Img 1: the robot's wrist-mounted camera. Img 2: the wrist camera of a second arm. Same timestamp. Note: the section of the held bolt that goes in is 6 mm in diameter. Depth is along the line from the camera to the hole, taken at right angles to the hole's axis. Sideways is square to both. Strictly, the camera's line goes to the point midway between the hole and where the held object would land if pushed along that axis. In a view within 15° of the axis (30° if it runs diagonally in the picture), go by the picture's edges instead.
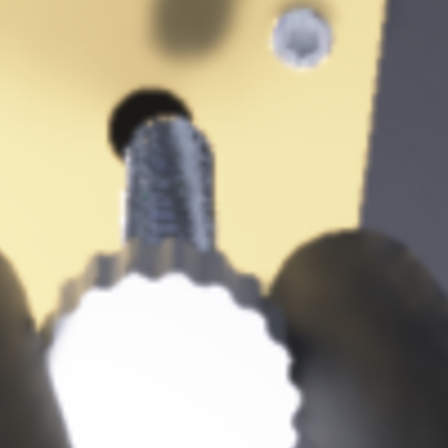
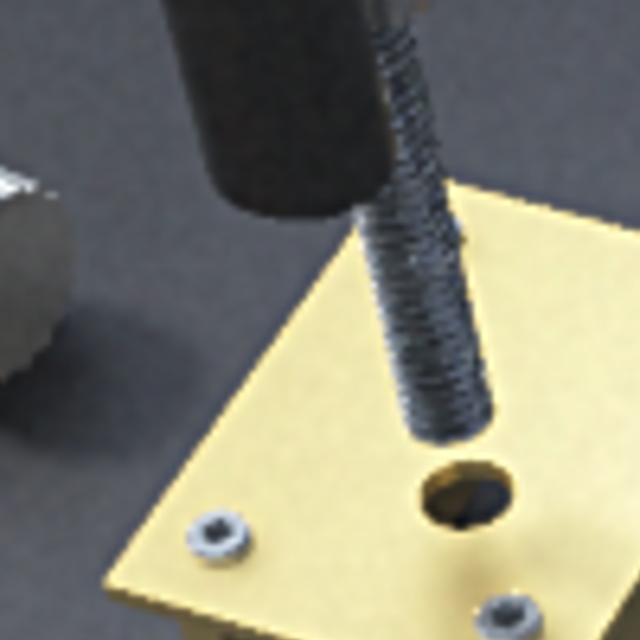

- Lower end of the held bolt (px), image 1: [170, 157]
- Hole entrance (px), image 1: [151, 131]
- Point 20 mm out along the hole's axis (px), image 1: [185, 222]
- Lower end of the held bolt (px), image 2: [450, 420]
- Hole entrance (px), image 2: [466, 494]
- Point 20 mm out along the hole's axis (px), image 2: [412, 257]
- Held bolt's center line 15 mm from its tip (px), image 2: [404, 216]
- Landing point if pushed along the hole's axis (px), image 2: [468, 501]
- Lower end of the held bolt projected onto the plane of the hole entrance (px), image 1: [159, 127]
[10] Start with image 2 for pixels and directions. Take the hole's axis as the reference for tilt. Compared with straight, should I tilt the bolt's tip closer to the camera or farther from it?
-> Farther from the camera.
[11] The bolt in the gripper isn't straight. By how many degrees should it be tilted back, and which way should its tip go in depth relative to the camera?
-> 8°, tip away from the camera
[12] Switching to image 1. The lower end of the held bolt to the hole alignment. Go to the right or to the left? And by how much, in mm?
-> Left, 0.6 mm
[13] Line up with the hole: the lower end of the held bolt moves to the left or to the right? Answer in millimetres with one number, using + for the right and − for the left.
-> -0.6
